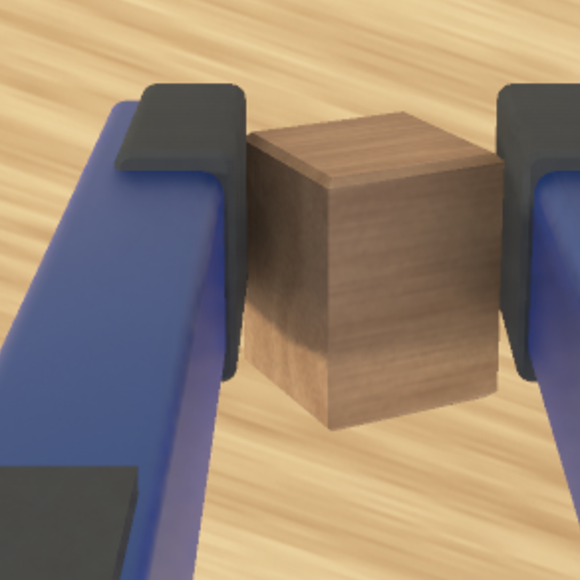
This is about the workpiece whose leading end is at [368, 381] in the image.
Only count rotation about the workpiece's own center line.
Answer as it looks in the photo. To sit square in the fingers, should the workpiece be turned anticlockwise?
no
